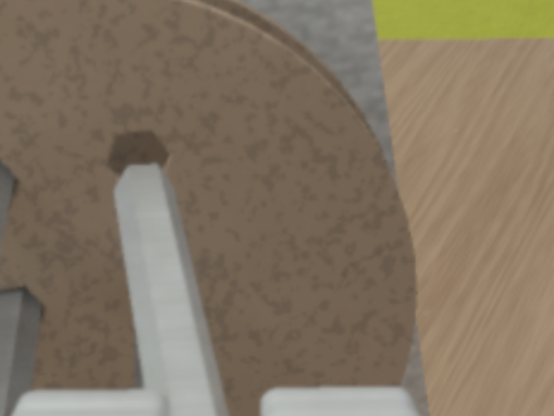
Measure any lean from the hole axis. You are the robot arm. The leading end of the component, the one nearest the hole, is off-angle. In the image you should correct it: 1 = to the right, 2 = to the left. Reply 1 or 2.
1
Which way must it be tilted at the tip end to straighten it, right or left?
right
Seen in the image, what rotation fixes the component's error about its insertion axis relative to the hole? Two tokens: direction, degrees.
anticlockwise 9
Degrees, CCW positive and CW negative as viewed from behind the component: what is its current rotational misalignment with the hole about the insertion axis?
-9°
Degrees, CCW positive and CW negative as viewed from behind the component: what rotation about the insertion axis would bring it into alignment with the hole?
9°
